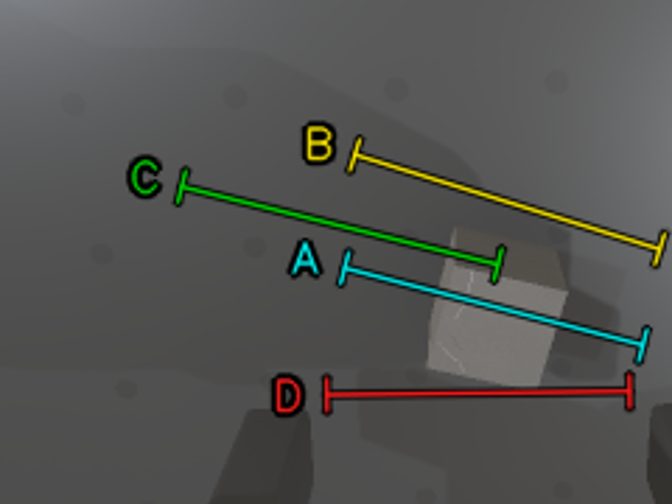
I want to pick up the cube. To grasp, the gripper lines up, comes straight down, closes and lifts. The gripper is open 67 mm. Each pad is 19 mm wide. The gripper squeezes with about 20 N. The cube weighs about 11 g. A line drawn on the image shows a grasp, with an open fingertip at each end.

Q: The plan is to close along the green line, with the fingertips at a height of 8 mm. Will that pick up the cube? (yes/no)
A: no
